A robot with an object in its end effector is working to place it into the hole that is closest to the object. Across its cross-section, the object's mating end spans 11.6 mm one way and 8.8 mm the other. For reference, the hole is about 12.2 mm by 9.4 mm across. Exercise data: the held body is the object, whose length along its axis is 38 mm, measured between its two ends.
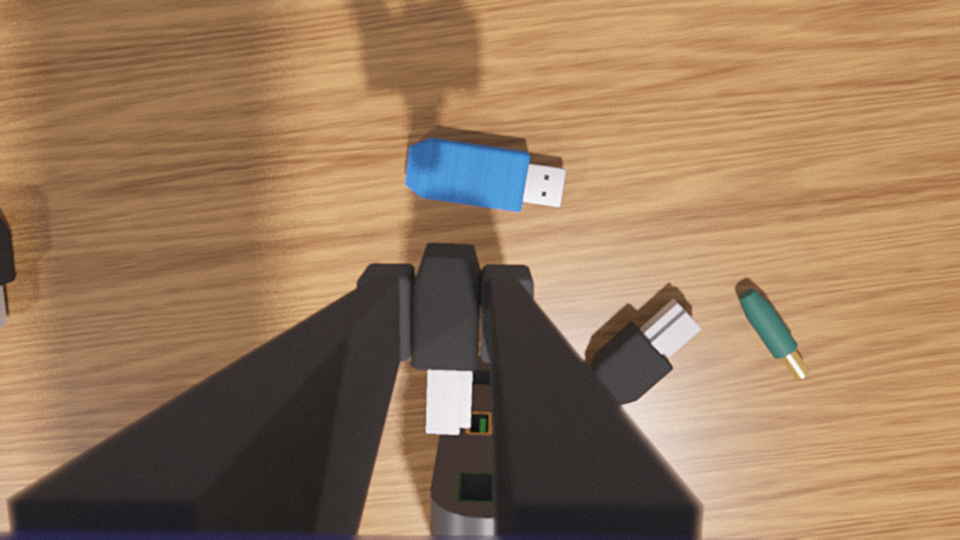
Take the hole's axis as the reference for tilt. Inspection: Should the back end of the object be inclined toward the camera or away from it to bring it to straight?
The back end should be inclined 2.0° away from the camera.
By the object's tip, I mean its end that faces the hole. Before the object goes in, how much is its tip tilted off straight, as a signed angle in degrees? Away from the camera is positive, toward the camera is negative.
+2.0°
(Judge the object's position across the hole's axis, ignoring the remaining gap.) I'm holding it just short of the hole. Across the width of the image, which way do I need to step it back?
To the right.
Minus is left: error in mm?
-7 mm
